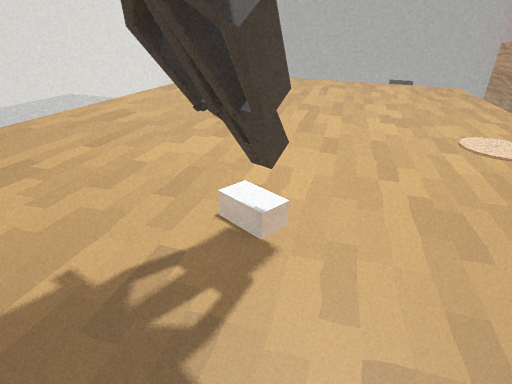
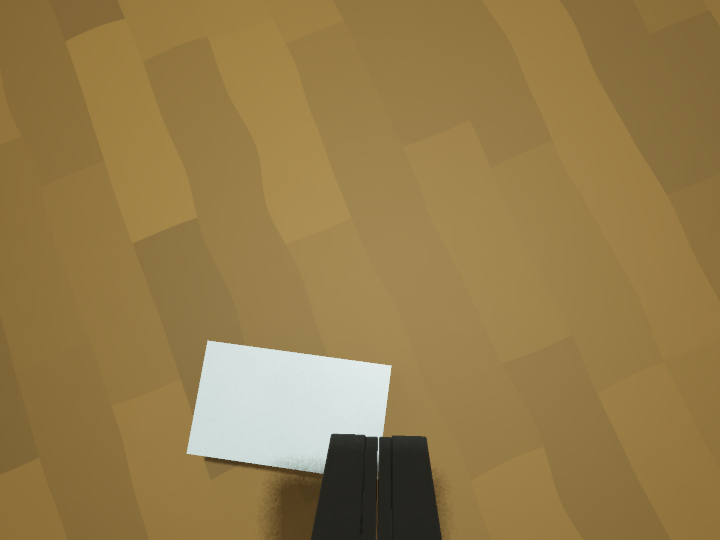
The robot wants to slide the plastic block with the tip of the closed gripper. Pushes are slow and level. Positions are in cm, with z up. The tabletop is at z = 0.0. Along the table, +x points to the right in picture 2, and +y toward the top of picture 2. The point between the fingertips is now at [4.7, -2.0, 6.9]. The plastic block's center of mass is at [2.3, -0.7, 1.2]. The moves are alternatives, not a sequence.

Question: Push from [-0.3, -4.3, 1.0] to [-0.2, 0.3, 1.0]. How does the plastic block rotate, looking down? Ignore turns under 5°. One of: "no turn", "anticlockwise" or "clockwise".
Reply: clockwise

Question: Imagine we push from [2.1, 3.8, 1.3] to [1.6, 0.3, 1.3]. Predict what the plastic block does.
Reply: It slides, and turns counterclockwise by about 5° (seen from above).

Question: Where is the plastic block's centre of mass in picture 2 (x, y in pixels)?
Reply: [295, 408]

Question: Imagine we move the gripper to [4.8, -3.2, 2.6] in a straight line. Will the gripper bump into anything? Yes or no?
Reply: No

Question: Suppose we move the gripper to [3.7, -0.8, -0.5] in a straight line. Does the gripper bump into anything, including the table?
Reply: Yes.

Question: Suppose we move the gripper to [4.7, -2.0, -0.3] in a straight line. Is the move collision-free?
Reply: No.
